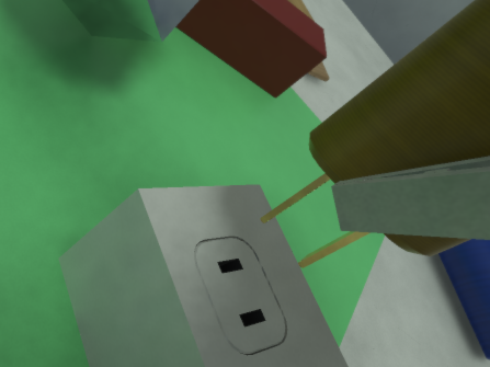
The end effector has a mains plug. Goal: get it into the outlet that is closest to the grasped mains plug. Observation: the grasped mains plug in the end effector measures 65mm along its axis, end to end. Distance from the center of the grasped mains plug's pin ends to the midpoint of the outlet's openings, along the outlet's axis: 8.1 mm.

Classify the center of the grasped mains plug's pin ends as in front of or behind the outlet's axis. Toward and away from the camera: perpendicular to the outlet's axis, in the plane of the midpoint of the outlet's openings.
behind

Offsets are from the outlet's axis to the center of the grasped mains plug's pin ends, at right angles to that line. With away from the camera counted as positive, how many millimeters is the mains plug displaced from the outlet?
11 mm

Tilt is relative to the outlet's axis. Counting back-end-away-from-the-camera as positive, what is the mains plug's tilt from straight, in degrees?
5.7 degrees

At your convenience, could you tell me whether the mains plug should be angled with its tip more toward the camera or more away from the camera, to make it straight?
Away

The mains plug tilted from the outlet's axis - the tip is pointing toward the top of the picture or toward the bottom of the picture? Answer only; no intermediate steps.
down

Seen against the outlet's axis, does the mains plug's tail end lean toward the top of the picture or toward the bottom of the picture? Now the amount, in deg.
7.9° up

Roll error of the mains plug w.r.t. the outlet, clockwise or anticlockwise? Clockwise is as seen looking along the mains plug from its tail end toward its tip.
anticlockwise

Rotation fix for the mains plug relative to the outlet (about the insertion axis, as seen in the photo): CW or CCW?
CW

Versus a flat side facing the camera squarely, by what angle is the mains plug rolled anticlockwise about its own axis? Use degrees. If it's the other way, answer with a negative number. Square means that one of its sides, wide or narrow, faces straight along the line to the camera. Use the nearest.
+2.2

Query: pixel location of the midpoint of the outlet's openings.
(241, 291)

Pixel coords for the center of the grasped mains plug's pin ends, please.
(284, 240)

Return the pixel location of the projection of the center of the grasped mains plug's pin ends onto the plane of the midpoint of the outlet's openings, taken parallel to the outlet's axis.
(255, 252)

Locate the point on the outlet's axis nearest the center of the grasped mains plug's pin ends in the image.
(272, 280)

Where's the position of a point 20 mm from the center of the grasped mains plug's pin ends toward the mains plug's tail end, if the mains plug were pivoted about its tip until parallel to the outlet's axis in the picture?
(380, 198)
